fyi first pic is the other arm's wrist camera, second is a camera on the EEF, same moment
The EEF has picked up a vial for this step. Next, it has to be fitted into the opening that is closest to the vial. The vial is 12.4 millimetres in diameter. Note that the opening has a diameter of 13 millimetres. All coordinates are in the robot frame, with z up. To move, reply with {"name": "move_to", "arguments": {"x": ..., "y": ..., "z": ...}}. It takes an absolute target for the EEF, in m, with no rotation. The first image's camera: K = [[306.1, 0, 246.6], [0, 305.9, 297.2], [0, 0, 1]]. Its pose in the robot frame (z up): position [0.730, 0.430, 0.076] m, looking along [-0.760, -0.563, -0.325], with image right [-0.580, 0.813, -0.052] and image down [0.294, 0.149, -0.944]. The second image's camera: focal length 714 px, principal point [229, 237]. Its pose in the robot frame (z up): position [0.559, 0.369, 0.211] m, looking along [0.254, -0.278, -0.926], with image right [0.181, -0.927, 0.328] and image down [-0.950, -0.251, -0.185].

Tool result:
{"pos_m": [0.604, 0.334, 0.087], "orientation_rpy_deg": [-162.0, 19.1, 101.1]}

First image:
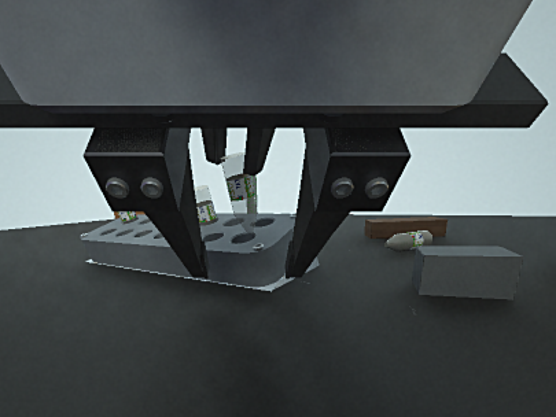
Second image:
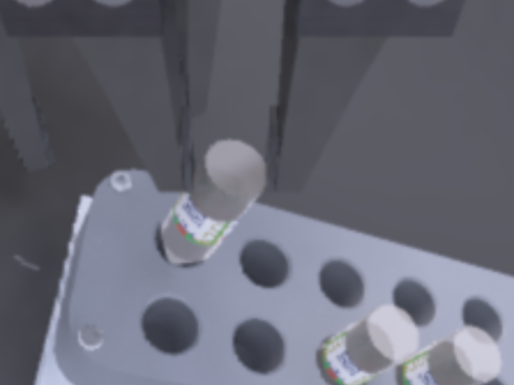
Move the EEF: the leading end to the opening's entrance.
{"name": "move_to", "arguments": {"x": 0.609, "y": 0.332, "z": 0.085}}
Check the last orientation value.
[-162.0, 19.1, 101.1]
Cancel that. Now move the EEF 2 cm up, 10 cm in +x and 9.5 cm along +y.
{"name": "move_to", "arguments": {"x": 0.704, "y": 0.429, "z": 0.107}}
